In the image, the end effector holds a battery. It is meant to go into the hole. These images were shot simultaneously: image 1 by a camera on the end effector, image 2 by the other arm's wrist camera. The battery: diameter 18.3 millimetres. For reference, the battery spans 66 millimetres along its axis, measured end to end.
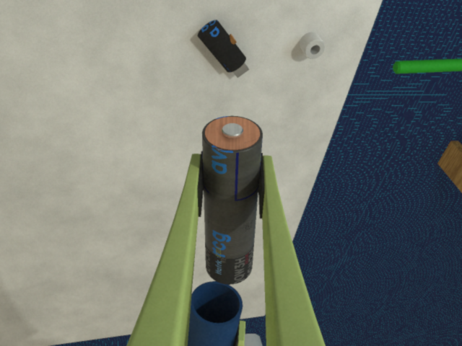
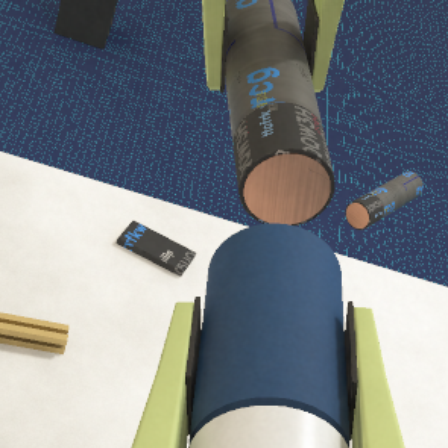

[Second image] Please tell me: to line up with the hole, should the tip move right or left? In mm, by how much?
left, 1.9 mm
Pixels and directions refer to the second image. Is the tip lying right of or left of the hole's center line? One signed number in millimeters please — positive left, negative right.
-1.9
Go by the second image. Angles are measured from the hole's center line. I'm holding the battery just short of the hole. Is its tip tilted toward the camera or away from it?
Away from the camera.
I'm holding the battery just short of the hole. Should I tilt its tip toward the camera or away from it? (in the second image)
Toward the camera.
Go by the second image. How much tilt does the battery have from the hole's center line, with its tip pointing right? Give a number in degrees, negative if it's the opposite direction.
6.7
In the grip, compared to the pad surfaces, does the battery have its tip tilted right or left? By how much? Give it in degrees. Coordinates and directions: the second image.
0.0 degrees
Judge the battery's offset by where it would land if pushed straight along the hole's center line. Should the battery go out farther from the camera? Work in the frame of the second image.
Yes
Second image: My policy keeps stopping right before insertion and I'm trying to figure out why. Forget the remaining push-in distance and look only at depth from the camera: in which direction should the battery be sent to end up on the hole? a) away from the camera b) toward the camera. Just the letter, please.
a
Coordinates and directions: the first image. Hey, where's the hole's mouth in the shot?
[216, 302]
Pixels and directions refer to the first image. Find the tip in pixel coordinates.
[229, 265]
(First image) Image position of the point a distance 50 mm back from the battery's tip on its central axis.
[231, 169]
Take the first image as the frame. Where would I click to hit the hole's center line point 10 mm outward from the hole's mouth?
[219, 288]
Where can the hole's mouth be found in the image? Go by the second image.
[274, 278]
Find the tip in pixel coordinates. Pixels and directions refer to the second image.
[287, 190]
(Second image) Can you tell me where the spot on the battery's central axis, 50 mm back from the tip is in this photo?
[263, 54]
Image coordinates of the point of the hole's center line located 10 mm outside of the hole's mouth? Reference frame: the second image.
[275, 243]
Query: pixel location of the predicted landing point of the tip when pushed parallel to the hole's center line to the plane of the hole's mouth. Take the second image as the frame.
[285, 274]
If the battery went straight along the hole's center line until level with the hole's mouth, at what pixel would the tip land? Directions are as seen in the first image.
[220, 305]
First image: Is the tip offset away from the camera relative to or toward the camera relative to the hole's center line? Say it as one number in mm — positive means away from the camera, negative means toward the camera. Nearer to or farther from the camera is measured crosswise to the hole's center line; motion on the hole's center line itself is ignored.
-0.8
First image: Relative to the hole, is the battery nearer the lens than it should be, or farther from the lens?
Nearer
